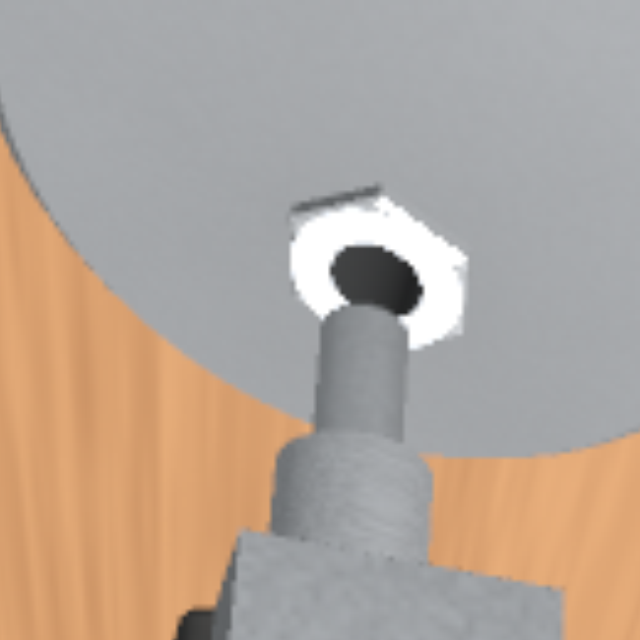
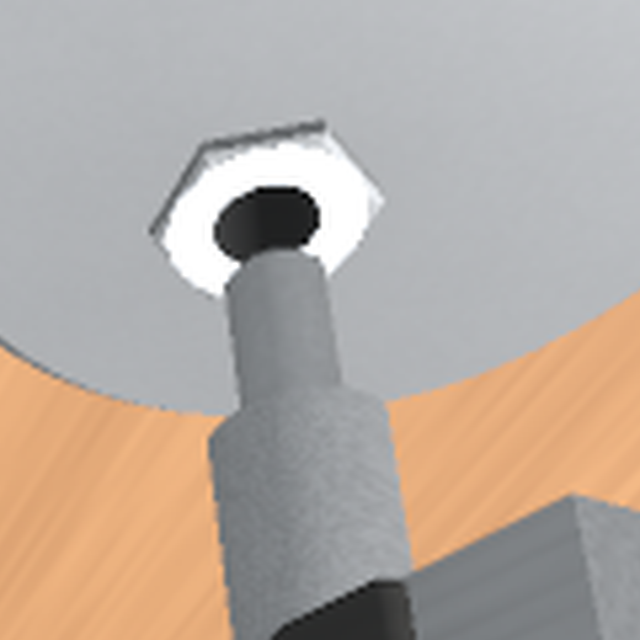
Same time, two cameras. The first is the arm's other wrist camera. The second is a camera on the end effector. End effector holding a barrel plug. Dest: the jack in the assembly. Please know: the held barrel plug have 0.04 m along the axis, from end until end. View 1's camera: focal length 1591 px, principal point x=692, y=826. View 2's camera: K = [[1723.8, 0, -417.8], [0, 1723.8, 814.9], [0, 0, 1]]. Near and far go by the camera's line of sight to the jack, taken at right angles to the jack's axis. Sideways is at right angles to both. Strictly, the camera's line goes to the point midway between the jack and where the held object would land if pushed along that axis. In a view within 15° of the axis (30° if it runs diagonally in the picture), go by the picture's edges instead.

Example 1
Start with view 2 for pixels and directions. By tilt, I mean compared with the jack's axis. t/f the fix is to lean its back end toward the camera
true
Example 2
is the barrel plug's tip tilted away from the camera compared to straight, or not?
no
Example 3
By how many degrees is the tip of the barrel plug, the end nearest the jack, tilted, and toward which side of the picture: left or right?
2° to the left
